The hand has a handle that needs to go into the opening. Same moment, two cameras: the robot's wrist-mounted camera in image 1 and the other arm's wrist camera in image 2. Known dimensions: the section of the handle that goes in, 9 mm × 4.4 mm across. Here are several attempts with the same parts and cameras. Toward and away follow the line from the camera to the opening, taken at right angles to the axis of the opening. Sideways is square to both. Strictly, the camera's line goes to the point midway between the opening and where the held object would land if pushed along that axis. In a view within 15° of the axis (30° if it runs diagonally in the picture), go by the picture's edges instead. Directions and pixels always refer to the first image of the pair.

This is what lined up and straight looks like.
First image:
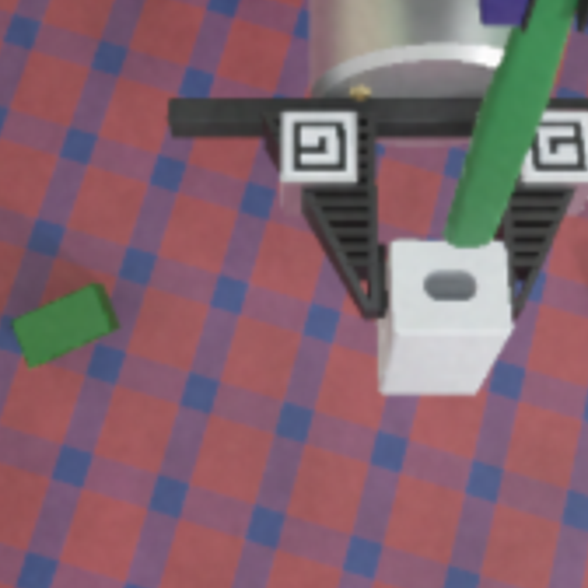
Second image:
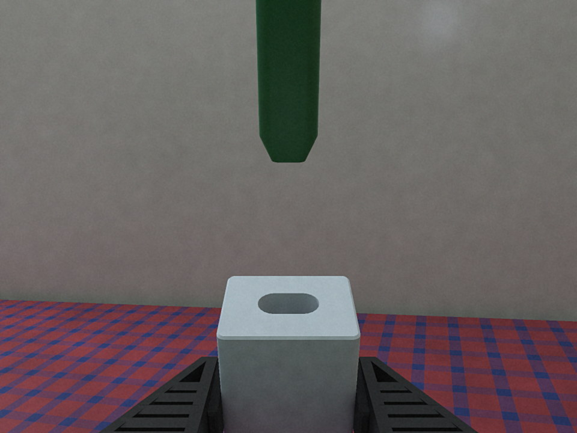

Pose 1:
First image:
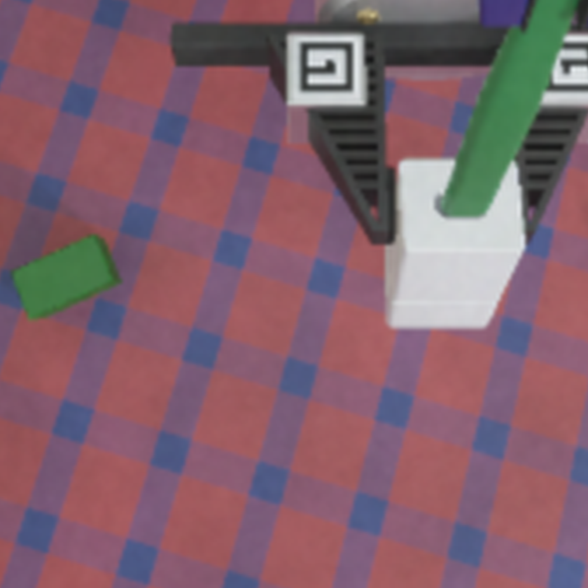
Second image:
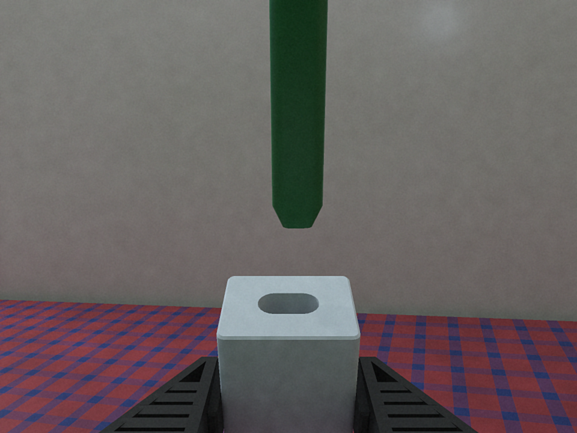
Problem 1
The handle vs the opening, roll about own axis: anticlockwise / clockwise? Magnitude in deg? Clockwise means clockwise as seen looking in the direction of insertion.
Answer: 1° anticlockwise
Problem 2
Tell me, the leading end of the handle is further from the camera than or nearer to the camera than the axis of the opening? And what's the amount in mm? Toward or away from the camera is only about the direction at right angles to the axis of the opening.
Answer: 6 mm nearer
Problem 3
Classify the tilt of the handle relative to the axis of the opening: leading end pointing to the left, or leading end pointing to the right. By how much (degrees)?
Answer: 1° left
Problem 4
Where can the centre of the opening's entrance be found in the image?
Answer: [461, 203]
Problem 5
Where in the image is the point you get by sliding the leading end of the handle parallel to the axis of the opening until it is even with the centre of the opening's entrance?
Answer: [455, 233]
